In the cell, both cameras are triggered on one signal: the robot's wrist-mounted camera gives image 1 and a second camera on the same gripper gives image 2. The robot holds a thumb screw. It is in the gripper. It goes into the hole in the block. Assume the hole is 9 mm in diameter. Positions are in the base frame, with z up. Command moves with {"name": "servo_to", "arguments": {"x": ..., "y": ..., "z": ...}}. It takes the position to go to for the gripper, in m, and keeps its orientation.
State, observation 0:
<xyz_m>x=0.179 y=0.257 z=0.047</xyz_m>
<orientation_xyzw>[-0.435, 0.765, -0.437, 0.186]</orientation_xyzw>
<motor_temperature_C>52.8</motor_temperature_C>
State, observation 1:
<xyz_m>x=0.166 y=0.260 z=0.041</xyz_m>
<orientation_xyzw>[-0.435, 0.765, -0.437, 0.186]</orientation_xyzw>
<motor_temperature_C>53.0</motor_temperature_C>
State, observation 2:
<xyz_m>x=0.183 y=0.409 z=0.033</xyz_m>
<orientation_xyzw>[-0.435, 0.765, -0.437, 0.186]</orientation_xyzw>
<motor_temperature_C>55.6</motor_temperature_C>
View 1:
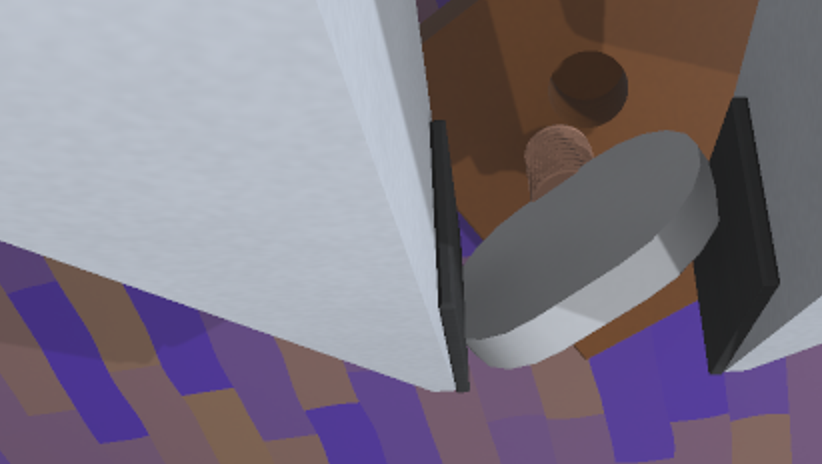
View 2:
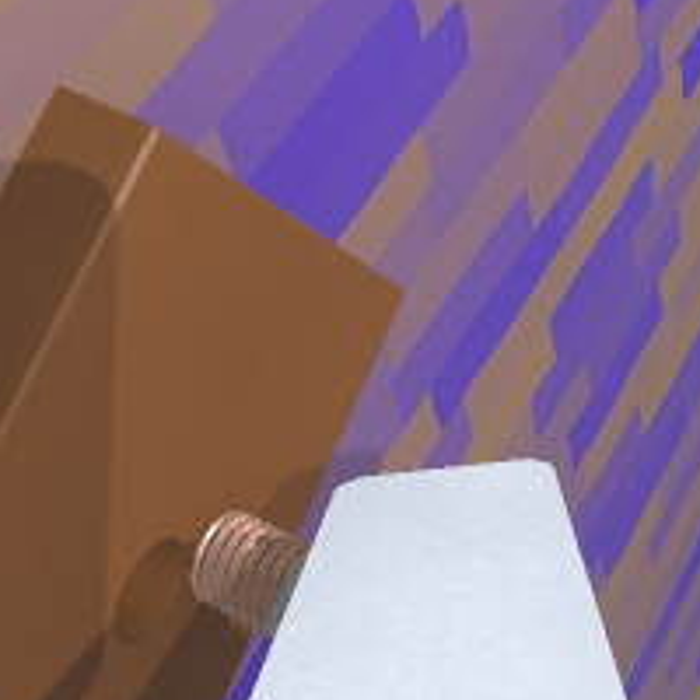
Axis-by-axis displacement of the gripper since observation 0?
x=0.004 y=0.152 z=-0.014
